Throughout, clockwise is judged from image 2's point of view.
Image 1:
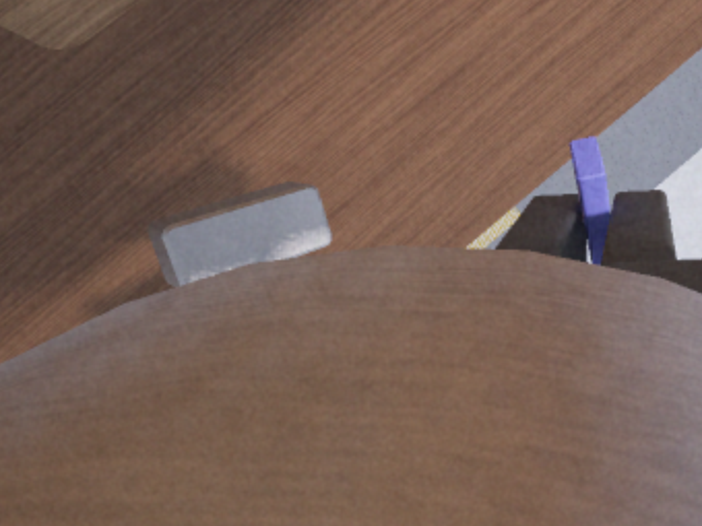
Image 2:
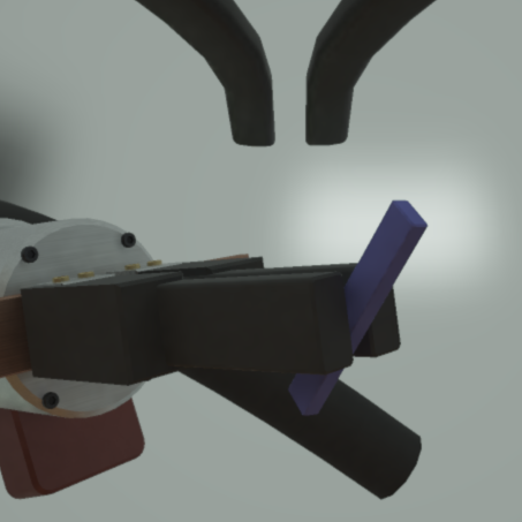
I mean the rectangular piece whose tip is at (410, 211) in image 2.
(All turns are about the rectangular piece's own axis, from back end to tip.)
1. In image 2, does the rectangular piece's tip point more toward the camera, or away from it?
toward
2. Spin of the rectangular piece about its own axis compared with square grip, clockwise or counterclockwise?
clockwise
